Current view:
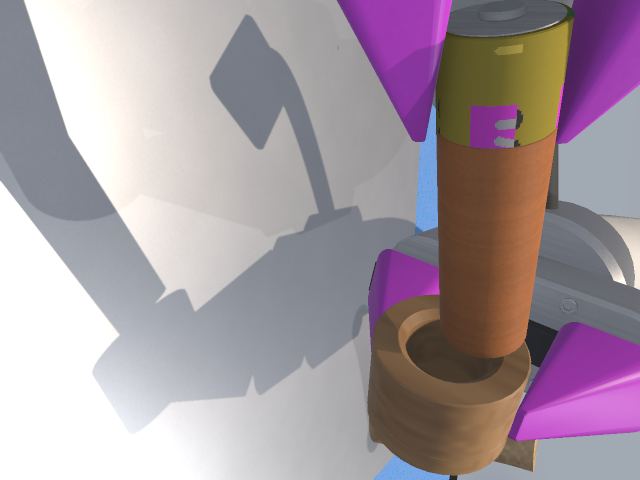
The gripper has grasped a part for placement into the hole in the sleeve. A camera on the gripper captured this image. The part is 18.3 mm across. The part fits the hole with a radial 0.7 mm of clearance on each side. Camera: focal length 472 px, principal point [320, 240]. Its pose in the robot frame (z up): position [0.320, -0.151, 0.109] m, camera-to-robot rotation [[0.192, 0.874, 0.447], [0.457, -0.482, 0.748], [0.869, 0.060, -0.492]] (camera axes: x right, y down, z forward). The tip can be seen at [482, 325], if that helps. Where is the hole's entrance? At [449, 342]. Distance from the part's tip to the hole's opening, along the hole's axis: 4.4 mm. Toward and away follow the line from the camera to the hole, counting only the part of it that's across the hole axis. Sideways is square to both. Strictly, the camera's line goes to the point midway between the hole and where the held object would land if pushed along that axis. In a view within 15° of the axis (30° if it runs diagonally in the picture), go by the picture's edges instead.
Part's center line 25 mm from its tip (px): [487, 238]
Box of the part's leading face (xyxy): [440, 296, 526, 359]
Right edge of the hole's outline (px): [494, 355]
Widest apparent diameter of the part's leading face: 87 px
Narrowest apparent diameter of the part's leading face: 62 px
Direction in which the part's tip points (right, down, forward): [0.17, 0.78, 0.61]
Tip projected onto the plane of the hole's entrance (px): [478, 340]
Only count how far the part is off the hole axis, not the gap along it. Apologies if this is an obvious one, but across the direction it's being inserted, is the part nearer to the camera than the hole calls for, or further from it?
further
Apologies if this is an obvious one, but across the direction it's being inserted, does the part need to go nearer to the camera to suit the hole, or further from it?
nearer
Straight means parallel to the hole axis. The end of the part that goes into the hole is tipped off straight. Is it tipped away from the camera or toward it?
away
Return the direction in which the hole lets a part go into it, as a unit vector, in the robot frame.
[0.98, 0.00, -0.22]
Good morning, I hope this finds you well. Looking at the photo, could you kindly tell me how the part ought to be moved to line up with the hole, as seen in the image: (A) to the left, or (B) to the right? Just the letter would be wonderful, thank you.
A
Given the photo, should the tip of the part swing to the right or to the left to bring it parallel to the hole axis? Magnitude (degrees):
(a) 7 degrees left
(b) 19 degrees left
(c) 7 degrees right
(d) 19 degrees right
a
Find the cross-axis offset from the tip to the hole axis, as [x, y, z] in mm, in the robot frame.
[-1.2, -3.8, -5.5]
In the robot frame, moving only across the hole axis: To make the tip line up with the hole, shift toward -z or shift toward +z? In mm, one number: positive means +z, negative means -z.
-6
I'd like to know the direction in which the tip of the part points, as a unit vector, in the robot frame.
[0.98, 0.16, -0.11]
